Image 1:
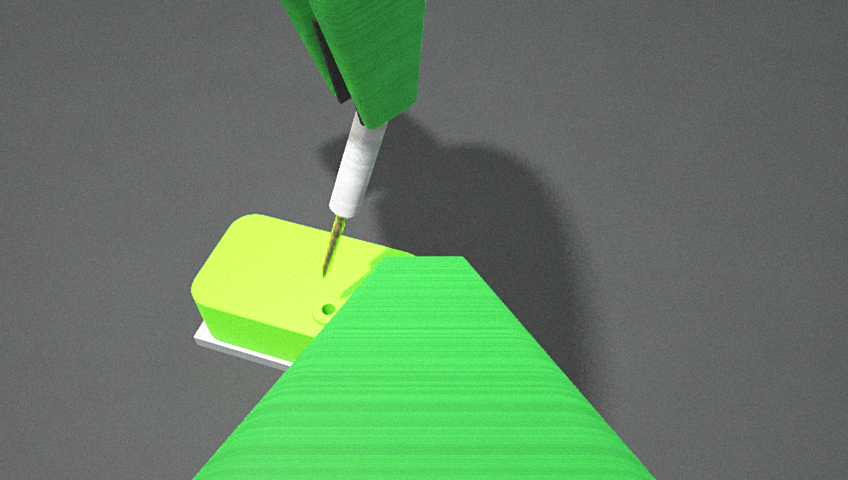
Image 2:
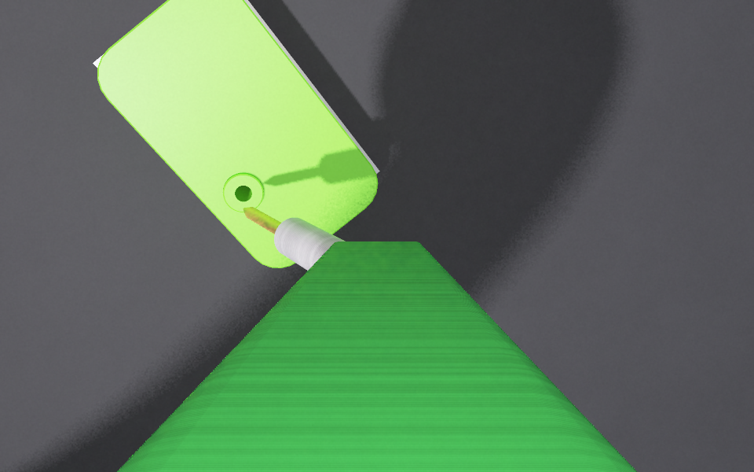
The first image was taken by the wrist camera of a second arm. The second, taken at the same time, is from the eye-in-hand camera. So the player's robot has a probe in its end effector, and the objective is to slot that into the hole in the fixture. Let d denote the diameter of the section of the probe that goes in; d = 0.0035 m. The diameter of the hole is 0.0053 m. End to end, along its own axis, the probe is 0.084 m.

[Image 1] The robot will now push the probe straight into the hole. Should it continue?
Not yet. Swing the probe's rear end 19° to the left and 10° toward the viewer, pivoting on its tip. Then guide it straight in.
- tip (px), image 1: (322, 278)
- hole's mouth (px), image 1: (328, 309)
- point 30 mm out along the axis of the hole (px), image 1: (320, 261)
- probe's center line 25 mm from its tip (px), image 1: (339, 223)
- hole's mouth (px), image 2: (243, 193)
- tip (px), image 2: (243, 208)
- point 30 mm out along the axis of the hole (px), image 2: (244, 222)
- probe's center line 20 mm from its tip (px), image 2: (273, 225)
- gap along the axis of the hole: 19.0 mm
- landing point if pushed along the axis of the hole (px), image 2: (243, 191)
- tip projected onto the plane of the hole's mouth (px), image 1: (327, 308)
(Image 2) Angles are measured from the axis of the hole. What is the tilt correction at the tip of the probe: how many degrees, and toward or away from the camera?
2° toward the camera
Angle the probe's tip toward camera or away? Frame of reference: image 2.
toward
